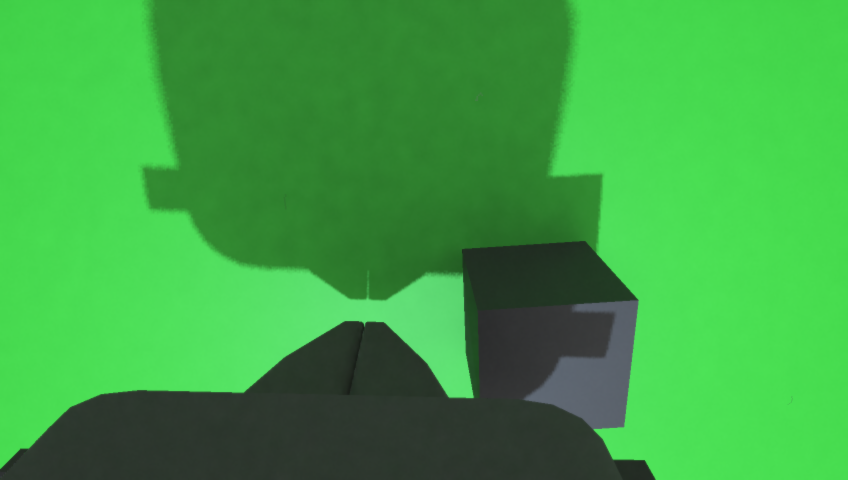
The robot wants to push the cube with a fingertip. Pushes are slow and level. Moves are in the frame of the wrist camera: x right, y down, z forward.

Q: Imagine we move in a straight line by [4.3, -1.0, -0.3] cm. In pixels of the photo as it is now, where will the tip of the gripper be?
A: [523, 295]

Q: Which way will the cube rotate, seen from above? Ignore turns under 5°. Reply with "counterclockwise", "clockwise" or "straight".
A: clockwise

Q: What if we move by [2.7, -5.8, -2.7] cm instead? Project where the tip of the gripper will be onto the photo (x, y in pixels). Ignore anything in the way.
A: [474, 86]

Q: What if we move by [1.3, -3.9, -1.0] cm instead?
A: [410, 185]

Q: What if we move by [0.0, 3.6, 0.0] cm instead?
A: [364, 464]

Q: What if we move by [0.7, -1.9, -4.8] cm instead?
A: [373, 273]
